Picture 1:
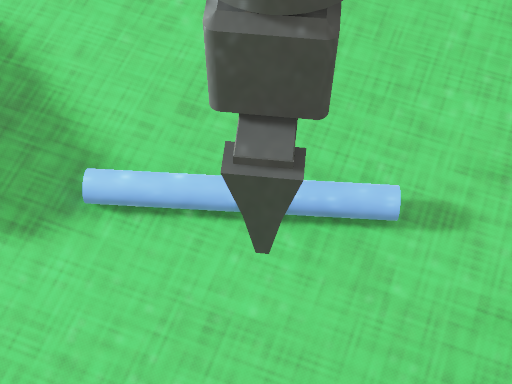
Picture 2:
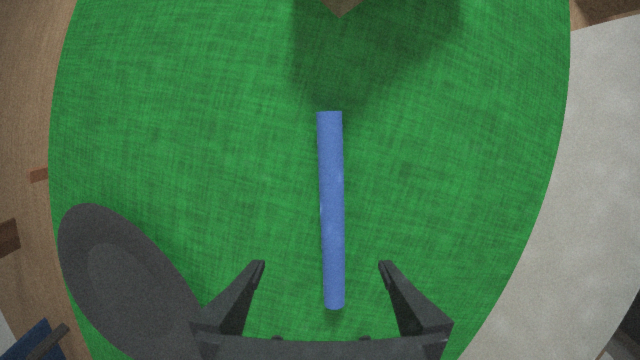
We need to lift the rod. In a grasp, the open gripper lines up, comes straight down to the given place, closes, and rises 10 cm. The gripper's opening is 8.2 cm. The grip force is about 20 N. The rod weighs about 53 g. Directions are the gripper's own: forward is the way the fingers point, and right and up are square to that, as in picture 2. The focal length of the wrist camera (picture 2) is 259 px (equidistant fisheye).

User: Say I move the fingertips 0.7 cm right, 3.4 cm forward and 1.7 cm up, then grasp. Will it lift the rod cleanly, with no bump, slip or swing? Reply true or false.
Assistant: false

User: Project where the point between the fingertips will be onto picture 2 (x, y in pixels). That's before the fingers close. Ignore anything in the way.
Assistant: [330, 225]
